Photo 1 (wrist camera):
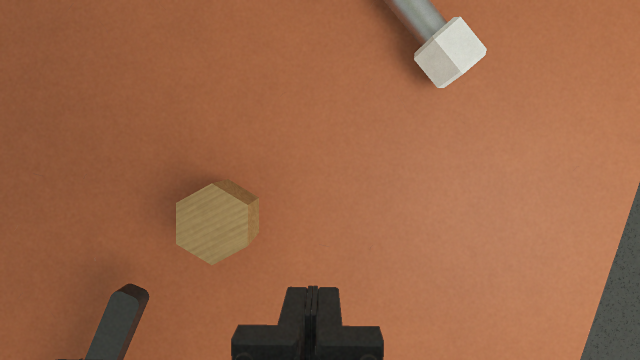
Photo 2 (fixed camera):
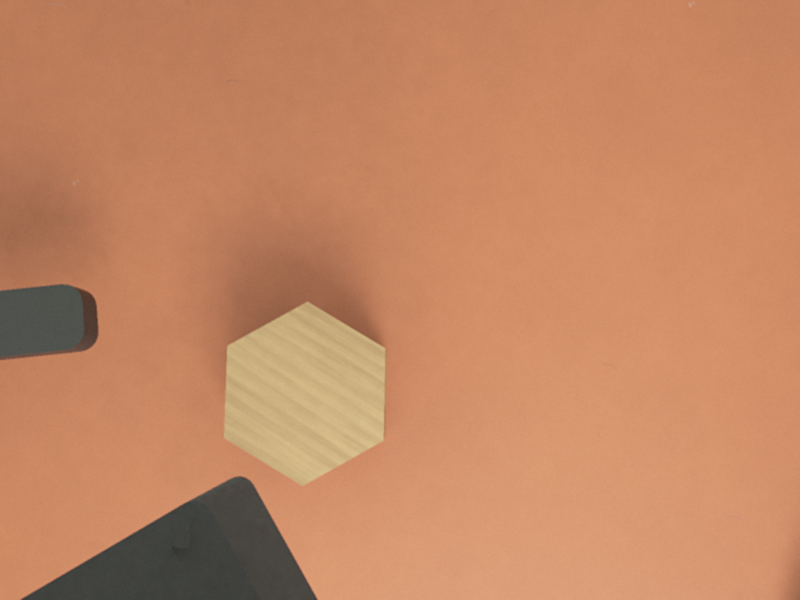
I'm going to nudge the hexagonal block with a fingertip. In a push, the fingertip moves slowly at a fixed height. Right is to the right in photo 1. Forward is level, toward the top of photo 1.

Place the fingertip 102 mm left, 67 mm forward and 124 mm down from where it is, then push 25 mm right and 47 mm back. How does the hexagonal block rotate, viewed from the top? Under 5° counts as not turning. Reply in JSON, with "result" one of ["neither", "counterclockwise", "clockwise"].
{"result": "clockwise"}
